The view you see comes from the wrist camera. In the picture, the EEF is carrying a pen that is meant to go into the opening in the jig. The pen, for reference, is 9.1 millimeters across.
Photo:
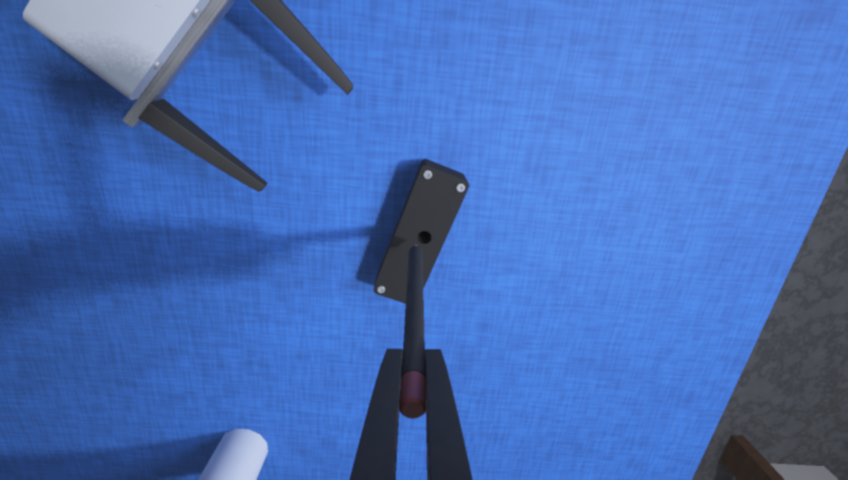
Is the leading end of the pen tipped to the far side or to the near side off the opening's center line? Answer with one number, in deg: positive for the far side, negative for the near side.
0
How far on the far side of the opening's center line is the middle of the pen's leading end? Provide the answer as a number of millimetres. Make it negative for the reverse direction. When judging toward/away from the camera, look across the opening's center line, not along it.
1.1
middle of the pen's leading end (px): (415, 244)
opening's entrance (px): (424, 237)
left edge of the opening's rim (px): (417, 237)
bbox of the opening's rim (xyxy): [417, 230, 431, 244]
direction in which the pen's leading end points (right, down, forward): [-0.01, -0.36, 0.93]
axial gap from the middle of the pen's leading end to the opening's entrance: 10.8 mm
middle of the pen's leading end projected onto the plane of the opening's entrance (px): (415, 239)
